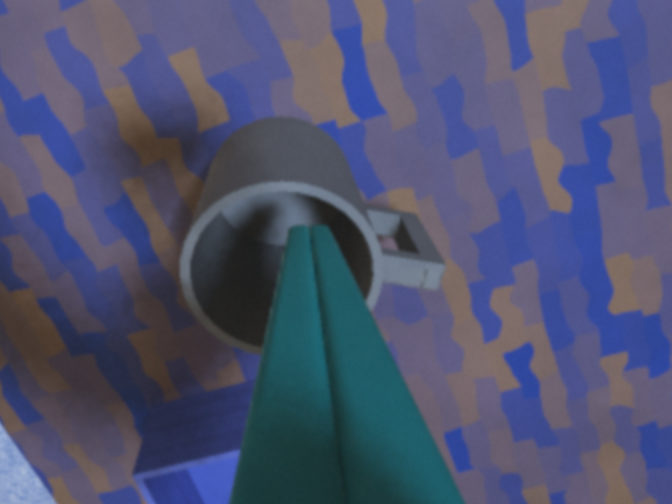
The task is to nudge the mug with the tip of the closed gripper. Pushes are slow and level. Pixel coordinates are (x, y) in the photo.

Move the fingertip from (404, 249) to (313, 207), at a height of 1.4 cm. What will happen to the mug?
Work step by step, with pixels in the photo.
In the photo, it goes mostly left.
The center of mass is at (294, 217). Projected to the push's height, it's at (292, 198).
The push's line passes through the center of mass.
Pushing left, through the center of mass, slides it with almost no turn.
Answer: It slides along with almost no turn.
